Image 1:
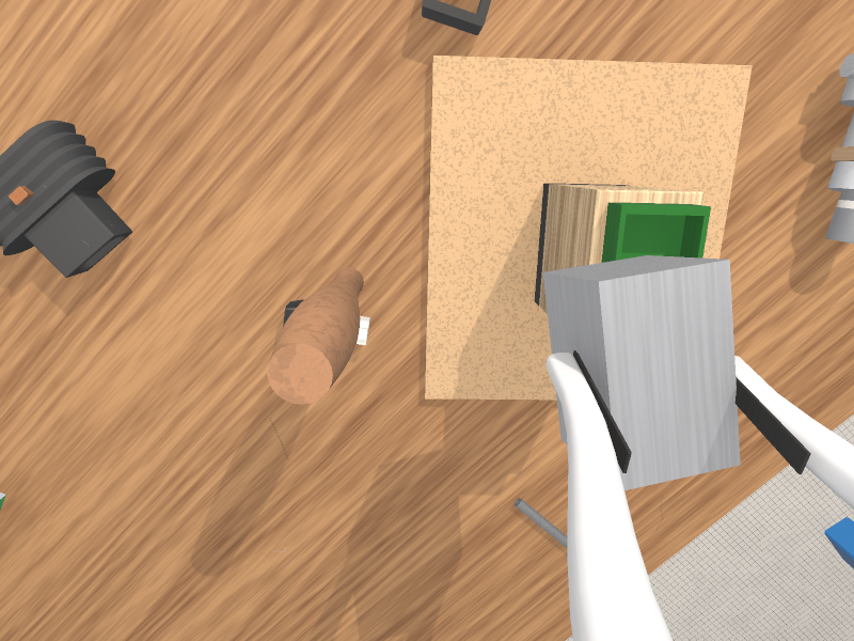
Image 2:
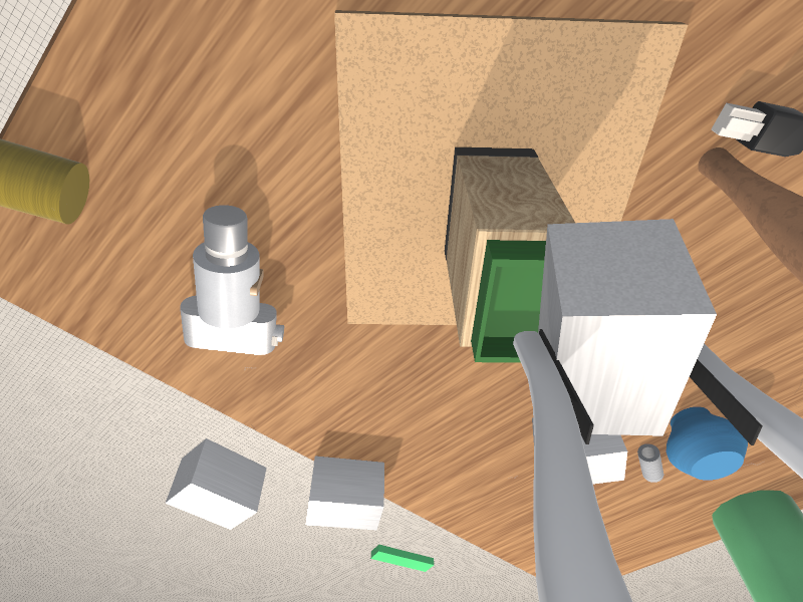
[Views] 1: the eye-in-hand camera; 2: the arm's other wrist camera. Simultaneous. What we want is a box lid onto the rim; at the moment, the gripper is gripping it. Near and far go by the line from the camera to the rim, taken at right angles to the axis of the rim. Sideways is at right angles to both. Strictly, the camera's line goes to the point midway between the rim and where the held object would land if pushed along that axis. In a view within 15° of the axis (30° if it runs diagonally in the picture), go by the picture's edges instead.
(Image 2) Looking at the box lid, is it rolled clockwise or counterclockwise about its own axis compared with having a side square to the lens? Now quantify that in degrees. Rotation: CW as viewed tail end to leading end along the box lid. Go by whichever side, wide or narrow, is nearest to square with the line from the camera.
16 degrees clockwise
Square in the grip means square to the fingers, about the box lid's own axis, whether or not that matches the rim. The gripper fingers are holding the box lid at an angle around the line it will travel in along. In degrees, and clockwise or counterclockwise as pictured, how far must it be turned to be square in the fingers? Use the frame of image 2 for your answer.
10 degrees, clockwise
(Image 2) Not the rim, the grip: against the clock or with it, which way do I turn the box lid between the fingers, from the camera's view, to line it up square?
with
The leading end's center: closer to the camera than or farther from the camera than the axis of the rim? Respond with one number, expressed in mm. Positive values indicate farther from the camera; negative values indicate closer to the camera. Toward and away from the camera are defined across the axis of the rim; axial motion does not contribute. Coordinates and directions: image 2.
-7.9
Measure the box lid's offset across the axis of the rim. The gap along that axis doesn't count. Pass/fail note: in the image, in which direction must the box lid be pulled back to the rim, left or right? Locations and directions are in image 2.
Left
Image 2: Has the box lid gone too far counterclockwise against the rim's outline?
Yes
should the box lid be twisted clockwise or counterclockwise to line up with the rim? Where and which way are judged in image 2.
clockwise
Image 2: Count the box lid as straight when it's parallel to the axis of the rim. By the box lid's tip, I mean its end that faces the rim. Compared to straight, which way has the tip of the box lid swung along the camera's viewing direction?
Toward the camera
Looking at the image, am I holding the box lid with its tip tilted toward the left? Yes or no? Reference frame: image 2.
No
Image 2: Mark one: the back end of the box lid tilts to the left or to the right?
left
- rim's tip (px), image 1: [656, 281]
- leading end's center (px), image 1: [603, 348]
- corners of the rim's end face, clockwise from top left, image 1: [622, 204], [711, 206], [687, 352], [604, 351]
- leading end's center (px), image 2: [596, 288]
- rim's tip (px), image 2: [521, 315]
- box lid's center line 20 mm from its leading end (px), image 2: [608, 338]
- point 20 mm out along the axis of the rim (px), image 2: [535, 357]
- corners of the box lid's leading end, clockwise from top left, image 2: [547, 223], [673, 218], [636, 342], [537, 343]
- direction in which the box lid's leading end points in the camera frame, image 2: [0.10, -0.71, 0.70]
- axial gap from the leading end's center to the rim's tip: 9.3 mm
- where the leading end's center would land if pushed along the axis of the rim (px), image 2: [586, 271]
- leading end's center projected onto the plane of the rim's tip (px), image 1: [592, 339]
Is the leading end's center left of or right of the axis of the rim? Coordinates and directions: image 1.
left
